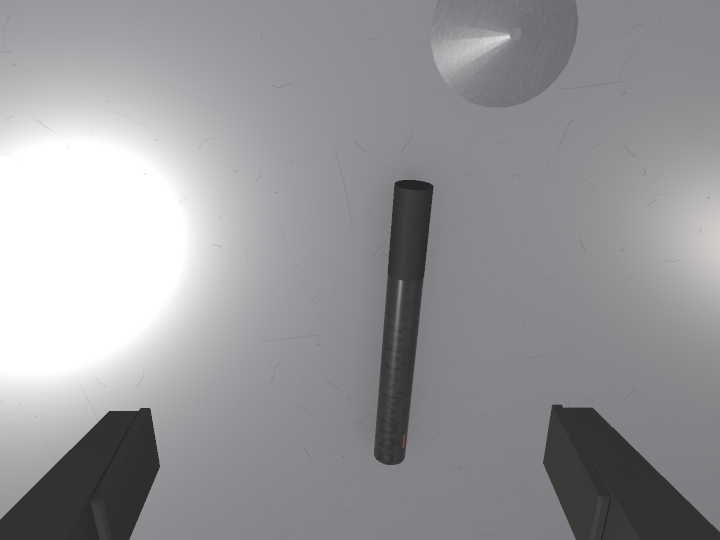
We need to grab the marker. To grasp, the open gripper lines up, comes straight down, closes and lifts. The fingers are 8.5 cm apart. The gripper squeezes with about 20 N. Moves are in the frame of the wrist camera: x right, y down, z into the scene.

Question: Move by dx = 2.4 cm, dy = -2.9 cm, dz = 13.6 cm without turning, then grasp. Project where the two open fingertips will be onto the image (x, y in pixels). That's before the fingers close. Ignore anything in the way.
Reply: [313, 285] and [504, 284]

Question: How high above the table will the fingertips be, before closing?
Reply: 0.7 cm

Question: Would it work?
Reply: Yes.
